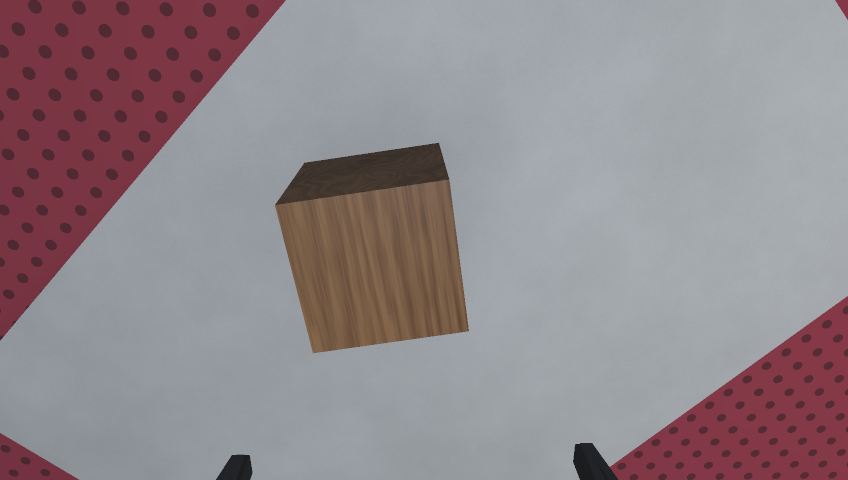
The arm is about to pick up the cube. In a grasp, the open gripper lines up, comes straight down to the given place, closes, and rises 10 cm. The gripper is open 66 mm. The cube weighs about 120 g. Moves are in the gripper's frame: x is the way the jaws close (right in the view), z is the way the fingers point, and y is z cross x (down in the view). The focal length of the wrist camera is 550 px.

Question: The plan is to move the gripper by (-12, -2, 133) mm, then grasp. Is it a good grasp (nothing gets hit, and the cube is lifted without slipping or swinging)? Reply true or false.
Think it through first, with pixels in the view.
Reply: Open fingertips: (302, 227) and (457, 224)
Their height above the table: 12 mm
Way in: clear.
The fingers overlap it by 46 mm from their tips.
Width at the pads: 58 mm
Once gripped, the pads press on it about 5° from head-on.
Weight: about 120 g
Center of mass: (380, 240), 3 mm horizontally from the middle of where it's gripped
The pads can hold that.
Answer: true
